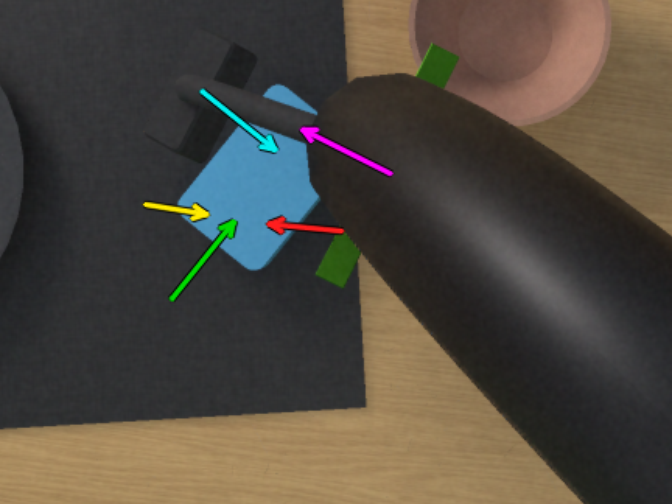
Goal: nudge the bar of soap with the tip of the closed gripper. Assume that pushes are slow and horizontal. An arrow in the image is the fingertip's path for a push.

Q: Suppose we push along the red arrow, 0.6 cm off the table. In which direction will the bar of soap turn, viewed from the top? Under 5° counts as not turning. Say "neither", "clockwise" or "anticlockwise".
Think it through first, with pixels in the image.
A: The push goes from (341, 231) to (269, 224).
In the image, it goes mostly left.
The center of mass is at (268, 178).
The push's line passes below the center of mass.
Pushing left, below the center of mass, turns it clockwise.
Answer: clockwise
